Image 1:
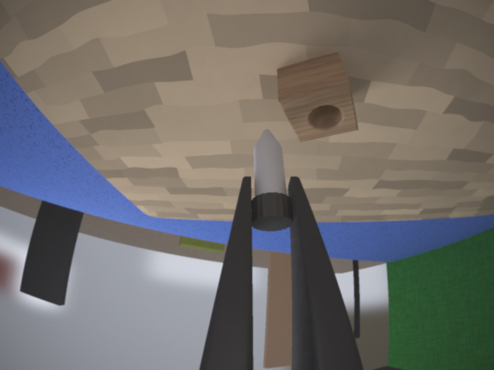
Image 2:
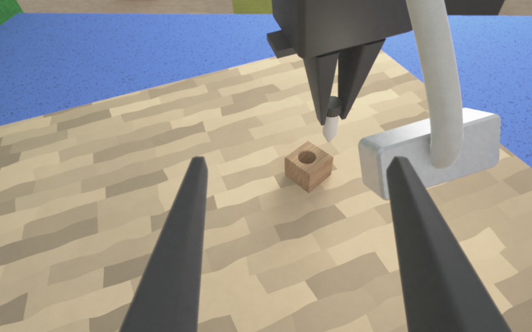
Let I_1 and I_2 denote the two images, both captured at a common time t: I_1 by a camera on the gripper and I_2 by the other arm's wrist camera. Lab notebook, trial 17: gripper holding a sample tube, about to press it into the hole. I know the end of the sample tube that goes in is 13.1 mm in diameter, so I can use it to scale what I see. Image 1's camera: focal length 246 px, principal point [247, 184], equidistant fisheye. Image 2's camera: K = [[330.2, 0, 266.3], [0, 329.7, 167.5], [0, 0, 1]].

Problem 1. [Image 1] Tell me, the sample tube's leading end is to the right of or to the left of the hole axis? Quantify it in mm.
28.7 mm left
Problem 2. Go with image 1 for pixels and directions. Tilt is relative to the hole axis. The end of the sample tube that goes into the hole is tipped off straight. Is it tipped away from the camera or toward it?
away
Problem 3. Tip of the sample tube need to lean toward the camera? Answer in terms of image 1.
Yes
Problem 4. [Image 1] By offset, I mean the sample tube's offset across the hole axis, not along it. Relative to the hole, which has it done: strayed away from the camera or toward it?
away
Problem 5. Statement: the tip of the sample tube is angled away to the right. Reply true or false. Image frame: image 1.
false
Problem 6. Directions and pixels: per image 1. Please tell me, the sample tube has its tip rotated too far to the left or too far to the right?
Too far to the left.
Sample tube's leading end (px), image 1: [266, 131]
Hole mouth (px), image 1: [325, 118]
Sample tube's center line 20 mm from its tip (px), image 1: [268, 164]
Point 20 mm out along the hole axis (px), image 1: [332, 153]
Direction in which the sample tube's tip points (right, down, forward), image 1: [0.00, -0.86, 0.52]
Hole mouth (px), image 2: [306, 156]
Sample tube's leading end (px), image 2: [328, 141]
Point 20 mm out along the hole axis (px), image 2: [307, 141]
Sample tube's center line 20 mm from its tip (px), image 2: [330, 126]
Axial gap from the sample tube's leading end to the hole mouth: 0.3 mm
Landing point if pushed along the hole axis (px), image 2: [328, 141]
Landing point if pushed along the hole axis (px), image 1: [266, 131]
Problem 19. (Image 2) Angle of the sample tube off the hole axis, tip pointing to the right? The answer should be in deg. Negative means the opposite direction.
2
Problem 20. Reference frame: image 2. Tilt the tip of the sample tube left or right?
Left
